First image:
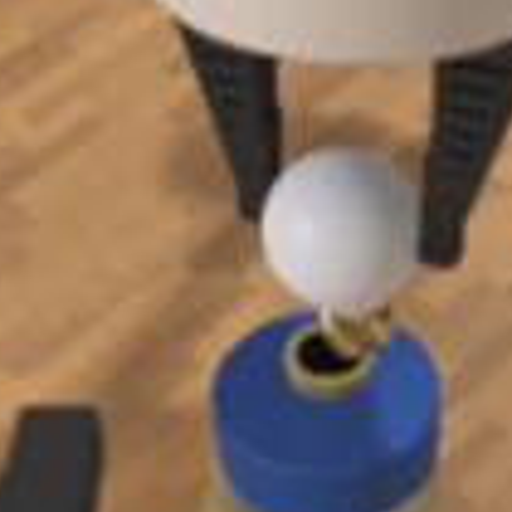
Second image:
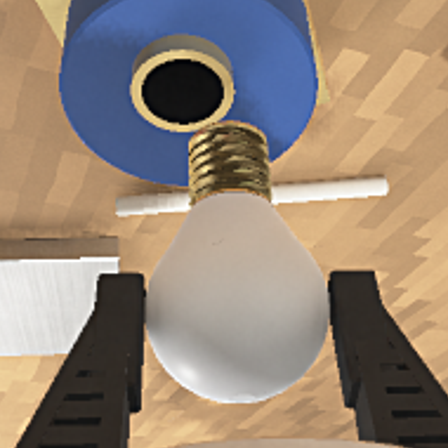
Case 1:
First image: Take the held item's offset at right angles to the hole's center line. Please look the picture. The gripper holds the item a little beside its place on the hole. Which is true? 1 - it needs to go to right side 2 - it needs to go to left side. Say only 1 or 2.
2
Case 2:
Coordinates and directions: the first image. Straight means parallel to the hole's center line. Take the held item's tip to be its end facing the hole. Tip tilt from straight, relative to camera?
11° away from the camera.
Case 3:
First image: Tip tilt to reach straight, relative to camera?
11° toward the camera.
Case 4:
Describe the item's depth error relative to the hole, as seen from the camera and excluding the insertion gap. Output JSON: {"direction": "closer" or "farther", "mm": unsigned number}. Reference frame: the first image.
{"direction": "closer", "mm": 5.7}
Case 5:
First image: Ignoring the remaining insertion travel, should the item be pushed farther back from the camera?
Yes.
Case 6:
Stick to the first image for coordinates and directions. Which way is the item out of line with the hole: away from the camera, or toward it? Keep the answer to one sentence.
It is out of line toward the camera.
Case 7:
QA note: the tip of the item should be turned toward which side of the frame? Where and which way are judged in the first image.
Left
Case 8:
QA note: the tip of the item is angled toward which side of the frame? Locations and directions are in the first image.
Right
